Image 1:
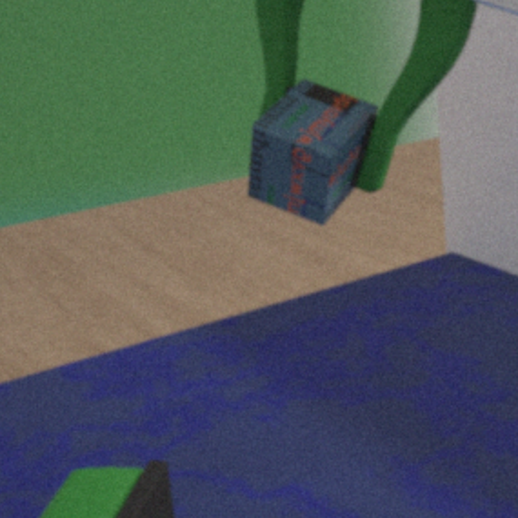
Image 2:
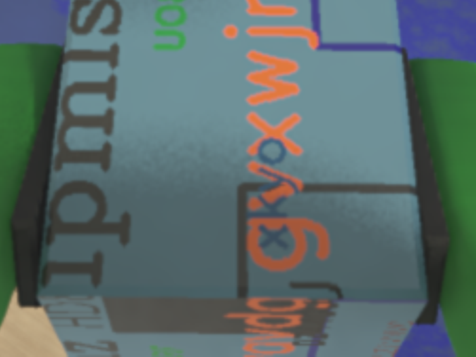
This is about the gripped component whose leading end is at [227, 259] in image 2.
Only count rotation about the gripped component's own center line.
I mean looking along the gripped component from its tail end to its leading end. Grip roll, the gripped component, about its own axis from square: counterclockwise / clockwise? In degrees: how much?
Counterclockwise, 2°
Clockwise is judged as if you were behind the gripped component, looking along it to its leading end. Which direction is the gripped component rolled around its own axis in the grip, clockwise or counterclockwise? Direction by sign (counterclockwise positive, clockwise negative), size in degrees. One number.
2
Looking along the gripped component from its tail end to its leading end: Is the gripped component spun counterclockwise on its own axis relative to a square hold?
Yes
